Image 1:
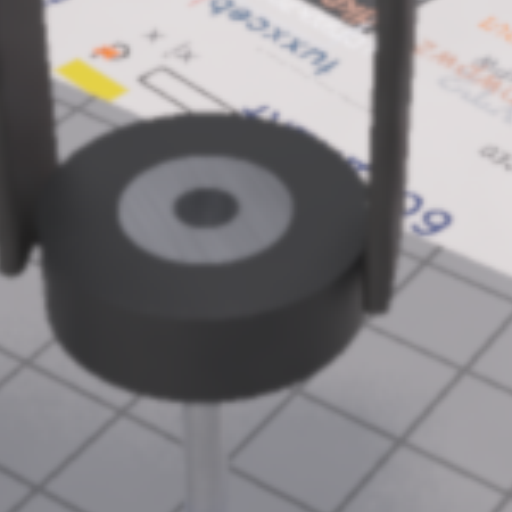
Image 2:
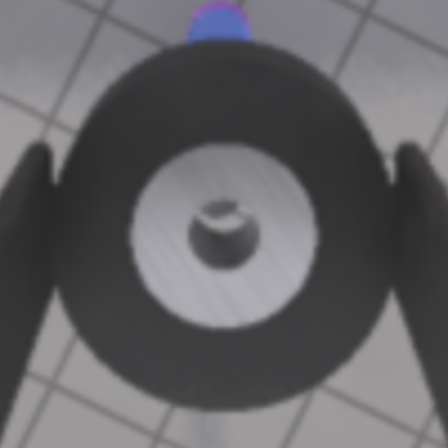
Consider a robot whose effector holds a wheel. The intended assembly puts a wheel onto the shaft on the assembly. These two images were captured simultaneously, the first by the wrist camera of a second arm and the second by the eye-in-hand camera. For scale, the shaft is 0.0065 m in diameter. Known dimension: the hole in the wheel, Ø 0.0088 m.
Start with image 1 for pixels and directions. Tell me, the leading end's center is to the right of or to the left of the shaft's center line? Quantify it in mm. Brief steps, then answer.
Leading end at (208, 295), shaft at (201, 309)
Gap along the axis ≈ 2.5 mm
Pushed straight on, it lands at (208, 308)
Its miss has a component of 7.7 px right
Scale that way ≈ 7.4 px/mm
Offset = 7.7 / 7.4 = 1.0 mm
So: 1.0 mm right
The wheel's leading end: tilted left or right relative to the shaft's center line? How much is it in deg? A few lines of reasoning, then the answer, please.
Leading end at (208, 295)
10 mm back along its center line: (206, 238)
If it were straight, that would be at (206, 238)
The difference has a component of 0.0 px left
At about 7.64 px/mm, that's 0.0 / 7.64 = 0.0 mm
Its back end leans asin(0.0 / 10) = 0° that way
So: 0°
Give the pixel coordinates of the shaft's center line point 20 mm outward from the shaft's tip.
(197, 193)
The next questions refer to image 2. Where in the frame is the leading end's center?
(223, 197)
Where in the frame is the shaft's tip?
(216, 195)
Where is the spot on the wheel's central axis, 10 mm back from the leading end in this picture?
(223, 222)
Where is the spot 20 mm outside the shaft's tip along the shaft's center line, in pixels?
(215, 245)
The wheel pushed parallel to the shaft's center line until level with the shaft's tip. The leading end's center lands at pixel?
(223, 192)
